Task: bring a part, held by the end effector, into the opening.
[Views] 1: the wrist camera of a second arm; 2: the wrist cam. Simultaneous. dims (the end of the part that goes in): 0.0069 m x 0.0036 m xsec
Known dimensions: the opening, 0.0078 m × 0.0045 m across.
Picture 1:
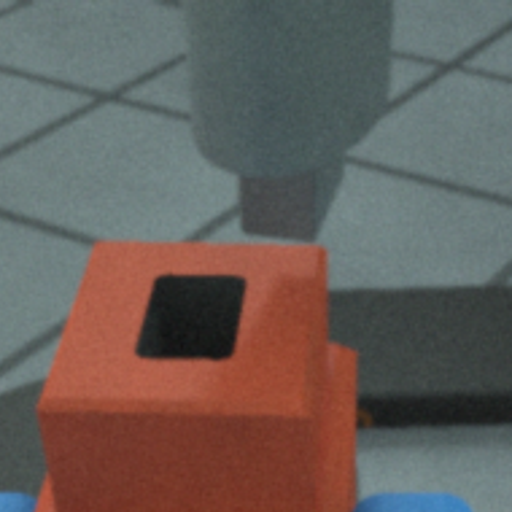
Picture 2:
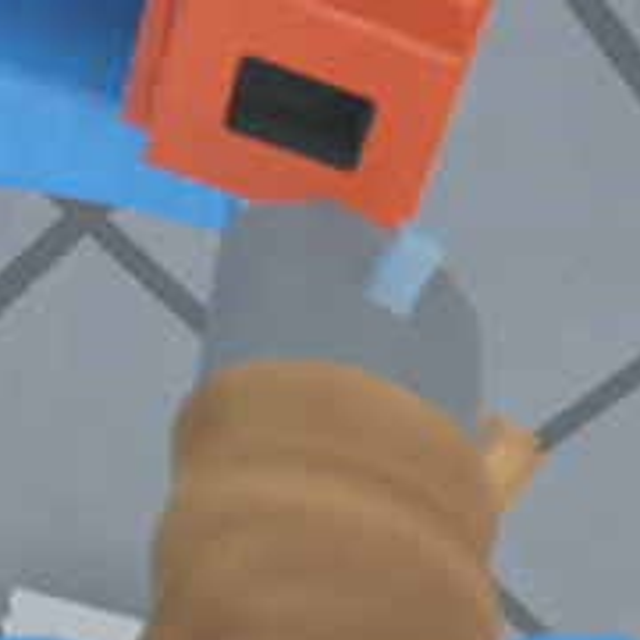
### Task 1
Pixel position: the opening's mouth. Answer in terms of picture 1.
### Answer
[192, 315]

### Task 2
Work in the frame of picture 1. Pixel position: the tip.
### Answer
[294, 205]

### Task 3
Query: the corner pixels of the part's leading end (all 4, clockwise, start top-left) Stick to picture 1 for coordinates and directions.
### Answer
[275, 168], [345, 177], [315, 245], [239, 235]

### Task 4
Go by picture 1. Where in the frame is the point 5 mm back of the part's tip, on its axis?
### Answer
[293, 98]

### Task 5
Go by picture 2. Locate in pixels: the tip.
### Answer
[358, 245]

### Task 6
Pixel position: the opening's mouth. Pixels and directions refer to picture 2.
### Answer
[299, 115]

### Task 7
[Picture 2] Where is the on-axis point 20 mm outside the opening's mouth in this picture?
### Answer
[286, 313]

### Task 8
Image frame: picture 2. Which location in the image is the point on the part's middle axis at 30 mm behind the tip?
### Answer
[329, 588]

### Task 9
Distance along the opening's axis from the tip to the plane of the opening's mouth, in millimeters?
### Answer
3.1 mm

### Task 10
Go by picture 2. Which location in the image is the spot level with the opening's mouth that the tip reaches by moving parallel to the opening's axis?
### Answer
[358, 217]

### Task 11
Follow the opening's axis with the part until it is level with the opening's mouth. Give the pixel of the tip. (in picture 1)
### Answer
[296, 267]

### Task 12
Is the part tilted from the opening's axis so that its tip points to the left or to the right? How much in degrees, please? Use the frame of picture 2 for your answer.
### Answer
right, 1.9 degrees

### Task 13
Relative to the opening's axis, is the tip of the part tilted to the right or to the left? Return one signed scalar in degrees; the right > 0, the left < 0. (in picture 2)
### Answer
+1.9

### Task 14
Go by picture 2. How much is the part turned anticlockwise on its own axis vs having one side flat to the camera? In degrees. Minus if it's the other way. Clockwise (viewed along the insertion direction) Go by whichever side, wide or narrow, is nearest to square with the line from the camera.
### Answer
-22.8

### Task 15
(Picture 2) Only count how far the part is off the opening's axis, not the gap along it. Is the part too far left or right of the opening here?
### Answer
right

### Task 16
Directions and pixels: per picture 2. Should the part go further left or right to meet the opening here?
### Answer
left

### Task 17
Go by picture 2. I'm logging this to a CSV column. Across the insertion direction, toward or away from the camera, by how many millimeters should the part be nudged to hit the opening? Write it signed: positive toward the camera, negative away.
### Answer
5.6

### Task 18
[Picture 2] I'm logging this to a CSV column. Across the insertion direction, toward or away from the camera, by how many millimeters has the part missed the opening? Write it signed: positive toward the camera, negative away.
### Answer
-5.6

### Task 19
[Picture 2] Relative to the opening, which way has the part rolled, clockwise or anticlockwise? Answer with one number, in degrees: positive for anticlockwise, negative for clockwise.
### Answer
-9.6

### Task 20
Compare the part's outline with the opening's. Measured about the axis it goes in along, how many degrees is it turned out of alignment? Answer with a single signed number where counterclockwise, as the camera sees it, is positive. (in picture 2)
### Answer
-9.6 degrees

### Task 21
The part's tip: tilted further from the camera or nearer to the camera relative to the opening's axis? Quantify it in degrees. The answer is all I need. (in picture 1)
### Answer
further, 1.8 degrees

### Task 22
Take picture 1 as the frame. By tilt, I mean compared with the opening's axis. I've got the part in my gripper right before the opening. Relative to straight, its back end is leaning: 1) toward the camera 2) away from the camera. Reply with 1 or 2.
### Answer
1
